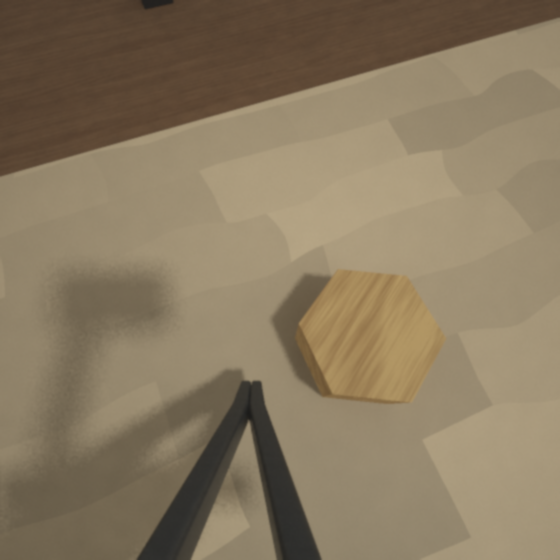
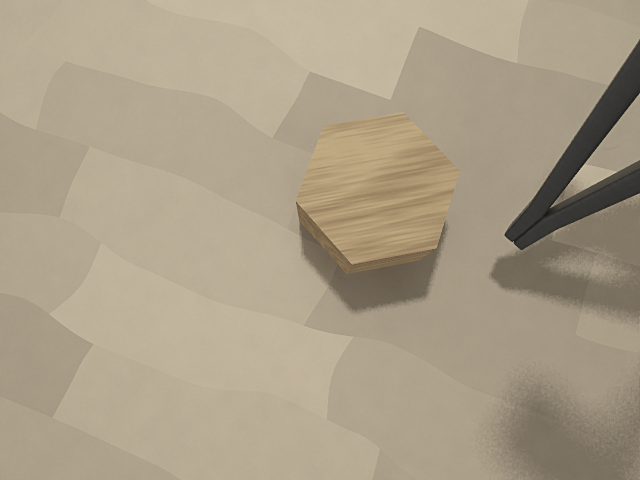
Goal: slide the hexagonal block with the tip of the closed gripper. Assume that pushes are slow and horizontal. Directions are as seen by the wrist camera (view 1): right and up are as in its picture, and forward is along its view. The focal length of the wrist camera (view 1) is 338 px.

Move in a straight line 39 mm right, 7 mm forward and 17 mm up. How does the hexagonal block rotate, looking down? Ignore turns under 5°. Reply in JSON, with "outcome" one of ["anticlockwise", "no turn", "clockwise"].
{"outcome": "no turn"}
